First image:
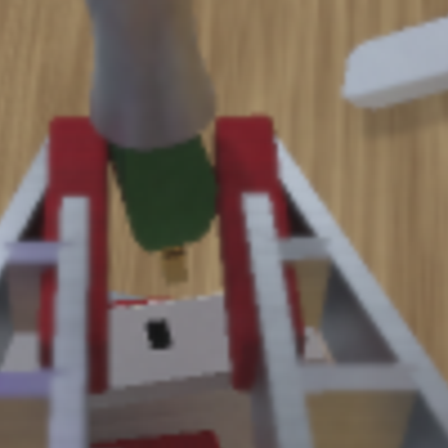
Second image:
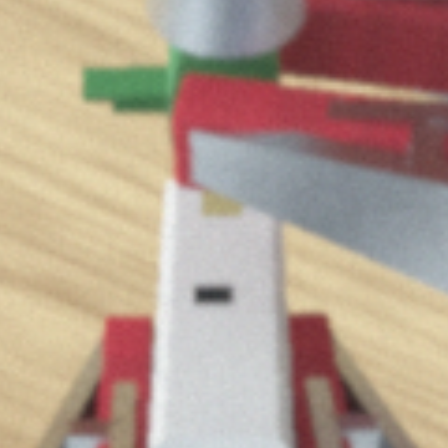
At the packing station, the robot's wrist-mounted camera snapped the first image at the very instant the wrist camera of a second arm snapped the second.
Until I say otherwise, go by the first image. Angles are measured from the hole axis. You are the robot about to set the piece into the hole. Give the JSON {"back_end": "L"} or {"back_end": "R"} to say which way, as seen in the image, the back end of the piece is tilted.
{"back_end": "L"}
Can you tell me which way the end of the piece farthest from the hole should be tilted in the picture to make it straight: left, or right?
Right
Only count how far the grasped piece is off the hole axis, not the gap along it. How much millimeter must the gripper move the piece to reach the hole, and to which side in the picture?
1.4 mm to the left
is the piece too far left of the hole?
no
